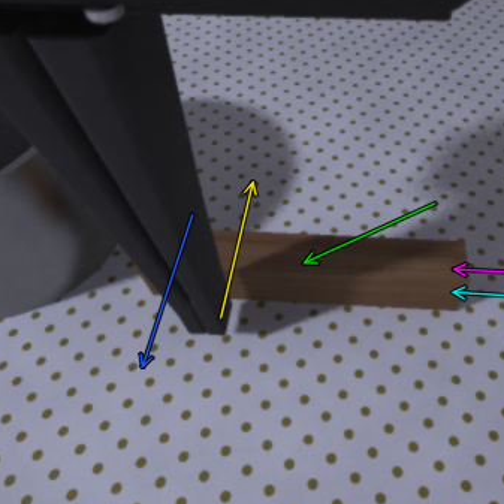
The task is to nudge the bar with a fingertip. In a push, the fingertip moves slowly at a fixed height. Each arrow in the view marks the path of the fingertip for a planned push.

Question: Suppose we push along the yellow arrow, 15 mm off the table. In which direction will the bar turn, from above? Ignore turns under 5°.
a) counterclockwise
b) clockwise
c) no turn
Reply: b

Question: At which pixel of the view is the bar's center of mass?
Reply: (303, 269)

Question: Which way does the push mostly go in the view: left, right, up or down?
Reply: up

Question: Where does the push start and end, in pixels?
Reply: From (220, 318) to (252, 182)
